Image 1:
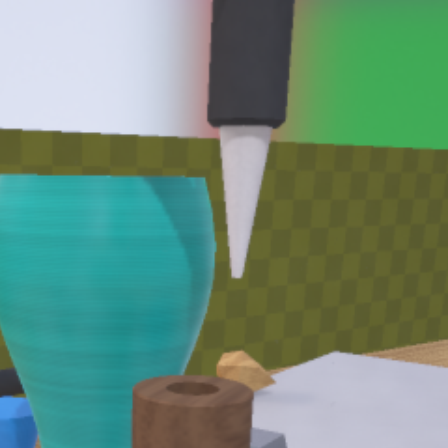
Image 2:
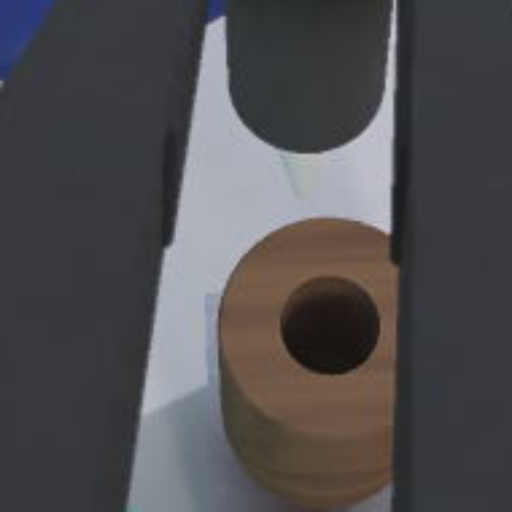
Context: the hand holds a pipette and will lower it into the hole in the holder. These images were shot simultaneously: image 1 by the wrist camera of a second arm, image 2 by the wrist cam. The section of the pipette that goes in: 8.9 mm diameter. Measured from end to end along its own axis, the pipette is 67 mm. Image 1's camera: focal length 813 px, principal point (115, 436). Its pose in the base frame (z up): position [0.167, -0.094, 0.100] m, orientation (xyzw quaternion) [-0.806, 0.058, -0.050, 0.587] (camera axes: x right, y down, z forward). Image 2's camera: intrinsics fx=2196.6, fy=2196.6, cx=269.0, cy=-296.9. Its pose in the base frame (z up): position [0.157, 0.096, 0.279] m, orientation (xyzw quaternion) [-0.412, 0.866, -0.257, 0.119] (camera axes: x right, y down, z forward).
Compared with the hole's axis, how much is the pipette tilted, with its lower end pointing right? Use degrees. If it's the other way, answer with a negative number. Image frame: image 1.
-0.2
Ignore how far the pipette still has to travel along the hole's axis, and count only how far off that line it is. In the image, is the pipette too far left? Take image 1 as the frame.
No
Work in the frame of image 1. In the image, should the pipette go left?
Yes
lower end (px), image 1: (236, 277)
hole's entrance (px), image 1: (192, 388)
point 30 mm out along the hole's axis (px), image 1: (199, 221)
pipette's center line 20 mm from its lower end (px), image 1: (243, 157)
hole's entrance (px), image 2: (330, 324)
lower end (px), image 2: (303, 189)
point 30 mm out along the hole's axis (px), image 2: (339, 220)
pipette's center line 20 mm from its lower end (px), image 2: (305, 106)
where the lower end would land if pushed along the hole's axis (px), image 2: (300, 262)
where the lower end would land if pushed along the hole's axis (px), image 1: (230, 389)
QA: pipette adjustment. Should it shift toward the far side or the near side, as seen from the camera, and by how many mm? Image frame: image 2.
Near side, 6.0 mm
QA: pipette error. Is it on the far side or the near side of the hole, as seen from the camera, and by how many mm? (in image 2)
Far side, 6.0 mm
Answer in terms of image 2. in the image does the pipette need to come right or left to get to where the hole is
right
